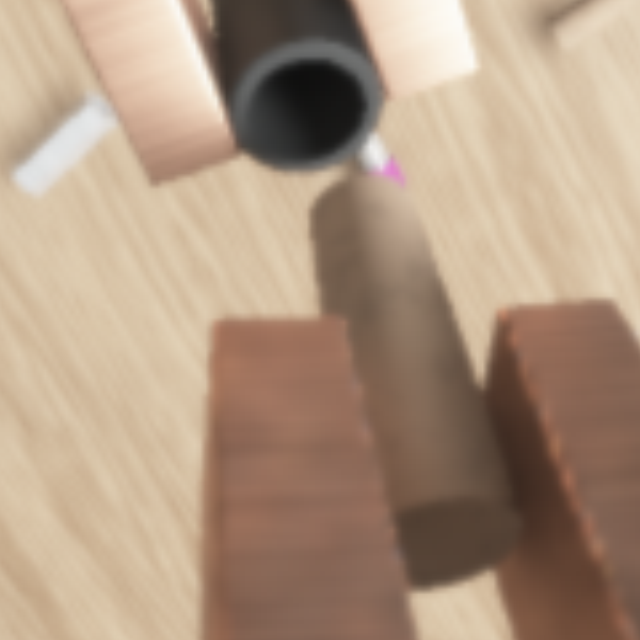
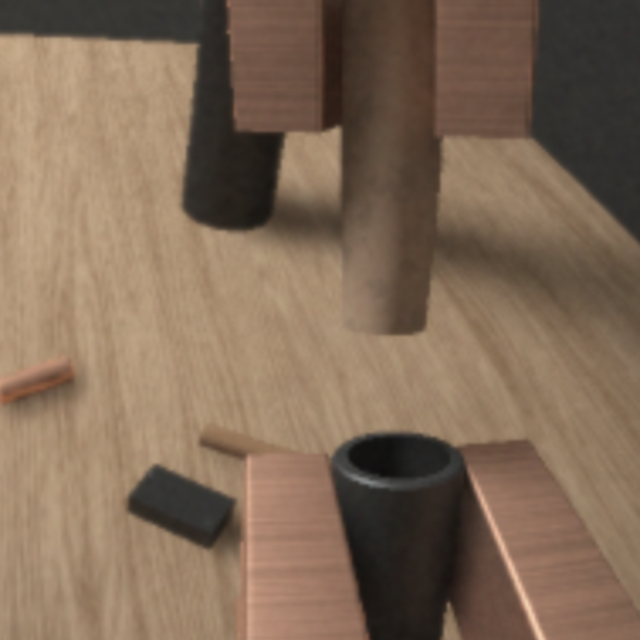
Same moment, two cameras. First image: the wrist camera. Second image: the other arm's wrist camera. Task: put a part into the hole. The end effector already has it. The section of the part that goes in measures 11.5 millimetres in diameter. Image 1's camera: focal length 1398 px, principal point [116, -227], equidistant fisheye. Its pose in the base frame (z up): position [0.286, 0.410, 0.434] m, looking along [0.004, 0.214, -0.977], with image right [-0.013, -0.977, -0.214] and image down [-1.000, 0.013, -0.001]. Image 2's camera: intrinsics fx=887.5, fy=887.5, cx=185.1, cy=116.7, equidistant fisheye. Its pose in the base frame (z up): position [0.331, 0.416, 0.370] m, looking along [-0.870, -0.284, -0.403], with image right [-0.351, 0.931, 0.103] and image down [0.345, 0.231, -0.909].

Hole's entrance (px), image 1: [307, 111]
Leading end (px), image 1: [360, 213]
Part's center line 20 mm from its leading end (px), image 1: [399, 374]
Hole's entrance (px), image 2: [398, 456]
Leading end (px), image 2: [383, 327]
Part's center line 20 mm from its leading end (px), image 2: [391, 152]
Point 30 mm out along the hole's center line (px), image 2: [413, 201]
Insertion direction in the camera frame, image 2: [0.00, 1.00, 0.06]
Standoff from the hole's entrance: 14.9 mm
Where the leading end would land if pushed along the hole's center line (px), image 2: [376, 445]
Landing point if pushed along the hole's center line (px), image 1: [336, 129]
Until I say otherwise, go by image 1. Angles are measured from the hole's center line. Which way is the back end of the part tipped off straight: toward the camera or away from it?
The back end is tipped away from the camera.
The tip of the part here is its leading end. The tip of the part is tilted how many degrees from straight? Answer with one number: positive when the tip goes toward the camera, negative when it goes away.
+6.6°
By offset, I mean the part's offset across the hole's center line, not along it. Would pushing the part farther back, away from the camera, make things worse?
Yes
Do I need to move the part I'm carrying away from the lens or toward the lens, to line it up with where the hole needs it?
I need to move it toward the lens.
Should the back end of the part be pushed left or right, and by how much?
Right, 1.6°
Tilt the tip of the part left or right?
Left
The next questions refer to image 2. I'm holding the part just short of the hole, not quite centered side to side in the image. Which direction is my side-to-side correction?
Rightward.
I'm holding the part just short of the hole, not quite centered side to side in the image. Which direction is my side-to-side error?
Leftward.
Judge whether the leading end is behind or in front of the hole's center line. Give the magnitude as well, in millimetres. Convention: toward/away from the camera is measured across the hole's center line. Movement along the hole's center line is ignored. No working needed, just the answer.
2.7 mm behind
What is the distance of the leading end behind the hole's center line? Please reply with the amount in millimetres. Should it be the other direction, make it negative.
+2.7
